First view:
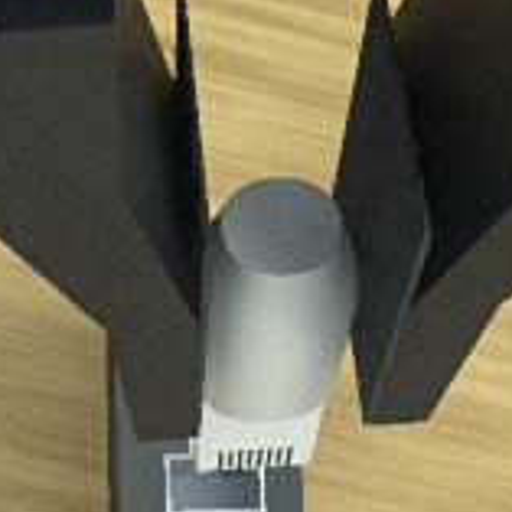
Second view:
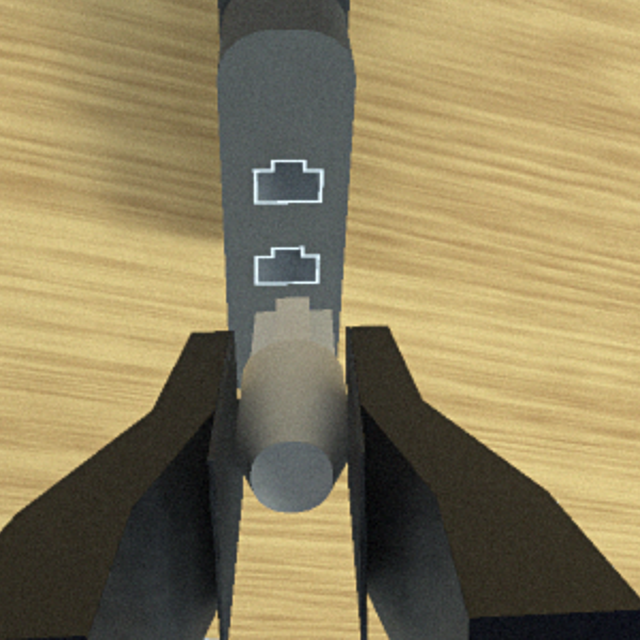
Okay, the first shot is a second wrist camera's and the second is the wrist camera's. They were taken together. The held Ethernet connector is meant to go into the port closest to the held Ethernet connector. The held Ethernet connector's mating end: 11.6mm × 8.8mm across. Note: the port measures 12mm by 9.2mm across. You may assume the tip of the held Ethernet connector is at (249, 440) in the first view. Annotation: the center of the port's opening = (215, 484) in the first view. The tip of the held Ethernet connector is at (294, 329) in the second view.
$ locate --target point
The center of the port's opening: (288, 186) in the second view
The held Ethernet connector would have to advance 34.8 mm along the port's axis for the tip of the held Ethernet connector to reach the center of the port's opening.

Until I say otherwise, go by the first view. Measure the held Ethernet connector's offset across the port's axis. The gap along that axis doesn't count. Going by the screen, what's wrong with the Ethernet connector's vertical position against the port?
It's low
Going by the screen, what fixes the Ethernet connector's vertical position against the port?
Bring it higher
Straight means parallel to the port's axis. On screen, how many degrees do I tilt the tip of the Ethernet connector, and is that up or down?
19°, up
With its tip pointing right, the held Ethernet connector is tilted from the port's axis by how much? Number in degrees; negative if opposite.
3
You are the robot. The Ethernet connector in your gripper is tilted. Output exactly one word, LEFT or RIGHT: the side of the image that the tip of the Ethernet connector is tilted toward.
RIGHT
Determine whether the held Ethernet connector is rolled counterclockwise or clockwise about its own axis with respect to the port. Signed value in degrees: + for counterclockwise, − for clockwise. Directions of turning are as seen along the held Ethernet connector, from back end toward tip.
2
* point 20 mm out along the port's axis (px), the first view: (233, 458)
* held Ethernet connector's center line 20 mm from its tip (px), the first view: (266, 327)
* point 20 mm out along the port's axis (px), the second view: (291, 259)
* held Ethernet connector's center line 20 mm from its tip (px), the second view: (293, 406)
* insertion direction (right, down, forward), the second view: [-0.07, -0.55, 0.83]
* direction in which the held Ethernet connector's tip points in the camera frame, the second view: [-0.03, -0.25, 0.97]
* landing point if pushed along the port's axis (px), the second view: (287, 189)
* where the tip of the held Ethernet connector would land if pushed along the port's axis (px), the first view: (214, 489)
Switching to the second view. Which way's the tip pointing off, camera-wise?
Away from the camera.
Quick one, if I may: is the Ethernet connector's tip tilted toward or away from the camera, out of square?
Away
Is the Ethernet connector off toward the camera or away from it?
away
